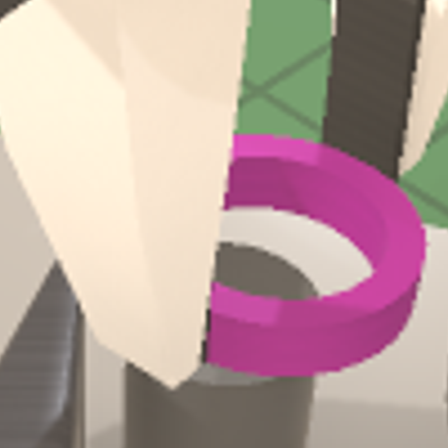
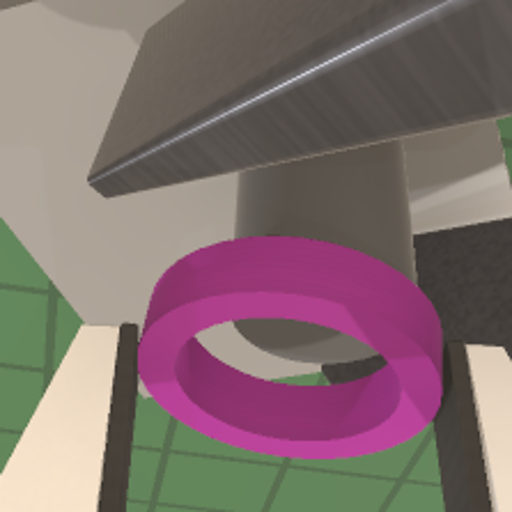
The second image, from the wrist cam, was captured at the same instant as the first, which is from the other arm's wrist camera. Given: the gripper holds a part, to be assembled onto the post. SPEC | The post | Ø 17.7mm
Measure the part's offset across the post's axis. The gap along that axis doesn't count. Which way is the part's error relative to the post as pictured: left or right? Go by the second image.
Left

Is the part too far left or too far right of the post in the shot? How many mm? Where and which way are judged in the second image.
Left, 2.7 mm

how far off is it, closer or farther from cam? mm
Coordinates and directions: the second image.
closer, 2.4 mm
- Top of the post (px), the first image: (225,311)
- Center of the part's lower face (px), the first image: (266,277)
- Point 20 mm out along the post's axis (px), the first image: (239,138)
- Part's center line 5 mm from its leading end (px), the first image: (274,232)
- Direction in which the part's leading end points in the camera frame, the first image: [-0.09, 0.73, 0.68]
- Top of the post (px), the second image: (323,312)
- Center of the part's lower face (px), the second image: (293,327)
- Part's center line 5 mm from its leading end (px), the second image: (287,375)
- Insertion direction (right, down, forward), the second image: [0.05, -0.72, 0.69]
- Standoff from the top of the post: 3.4 mm
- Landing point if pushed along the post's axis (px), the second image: (294,296)
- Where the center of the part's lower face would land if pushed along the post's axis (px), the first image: (264,303)

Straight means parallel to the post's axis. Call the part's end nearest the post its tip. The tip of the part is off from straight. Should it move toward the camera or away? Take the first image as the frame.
away
